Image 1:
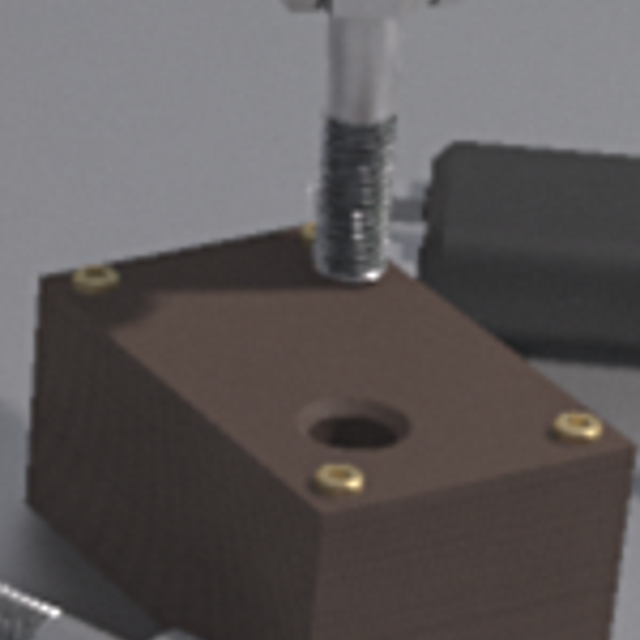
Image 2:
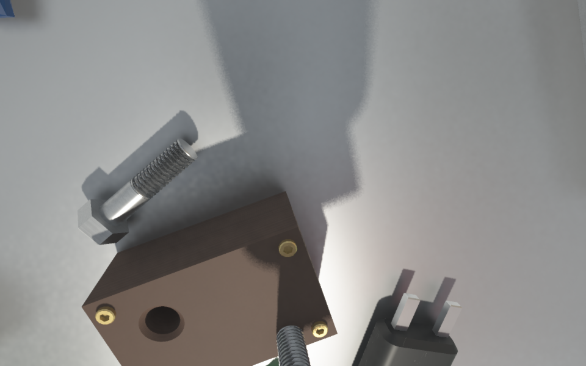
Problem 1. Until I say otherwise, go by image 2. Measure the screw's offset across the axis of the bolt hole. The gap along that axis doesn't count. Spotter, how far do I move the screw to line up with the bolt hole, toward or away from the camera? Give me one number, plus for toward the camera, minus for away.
+5 mm
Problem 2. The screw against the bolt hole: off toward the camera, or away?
away
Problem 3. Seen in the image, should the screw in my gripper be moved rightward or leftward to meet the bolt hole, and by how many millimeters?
Leftward, 43 mm
